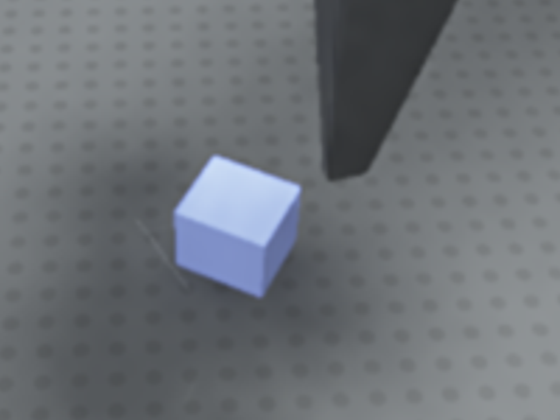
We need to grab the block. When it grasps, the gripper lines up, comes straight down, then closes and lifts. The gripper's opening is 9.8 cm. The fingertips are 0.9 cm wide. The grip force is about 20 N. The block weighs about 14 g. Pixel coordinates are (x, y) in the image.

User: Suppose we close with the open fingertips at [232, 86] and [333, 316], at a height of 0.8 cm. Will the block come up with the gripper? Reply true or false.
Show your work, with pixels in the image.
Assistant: Way in: clear.
The fingers overlap it by 1.5 cm from their tips.
They only catch its edge, so the first finger pushes it aside.
Answer: false
